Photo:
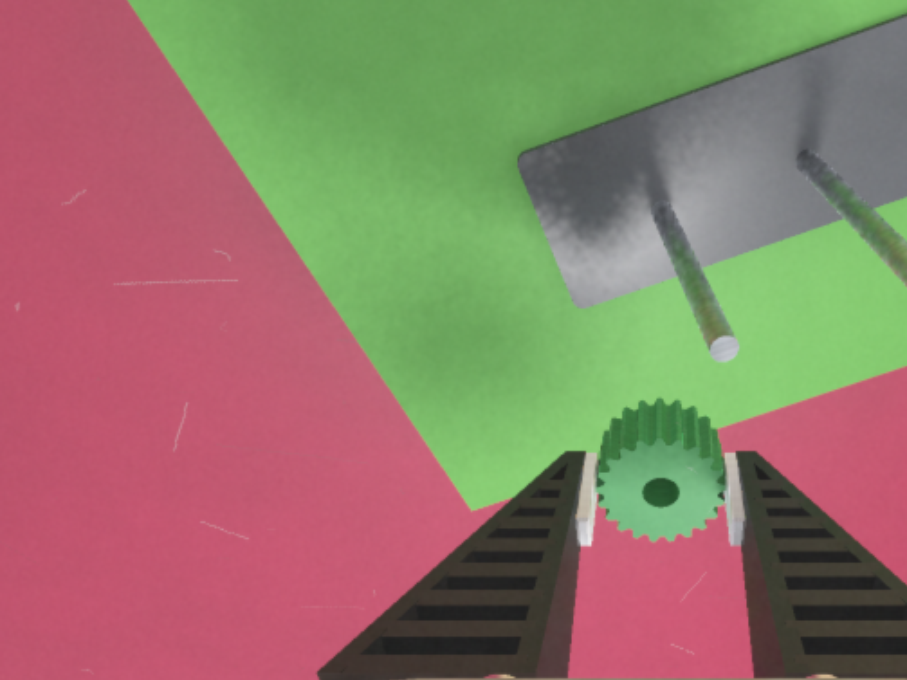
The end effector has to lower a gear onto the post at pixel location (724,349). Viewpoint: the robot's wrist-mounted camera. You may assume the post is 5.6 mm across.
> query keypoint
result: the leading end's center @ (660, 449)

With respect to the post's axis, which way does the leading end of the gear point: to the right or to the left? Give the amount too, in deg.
8 deg right
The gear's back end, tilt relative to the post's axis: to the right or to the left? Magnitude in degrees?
8 deg left
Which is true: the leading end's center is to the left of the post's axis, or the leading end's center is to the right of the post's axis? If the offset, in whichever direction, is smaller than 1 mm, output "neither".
Left
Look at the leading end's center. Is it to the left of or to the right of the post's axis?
Left
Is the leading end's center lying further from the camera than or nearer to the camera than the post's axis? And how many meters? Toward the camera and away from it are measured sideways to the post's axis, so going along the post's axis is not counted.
0.0159 m further
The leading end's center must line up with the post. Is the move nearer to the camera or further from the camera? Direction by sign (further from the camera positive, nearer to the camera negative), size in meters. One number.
-0.0159
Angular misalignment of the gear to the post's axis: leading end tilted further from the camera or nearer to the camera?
Further
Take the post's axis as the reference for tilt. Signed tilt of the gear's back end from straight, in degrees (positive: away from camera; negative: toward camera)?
-8°
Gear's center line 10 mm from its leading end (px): (660, 479)
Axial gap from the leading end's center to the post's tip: 0.0025 m
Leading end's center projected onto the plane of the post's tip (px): (658, 442)
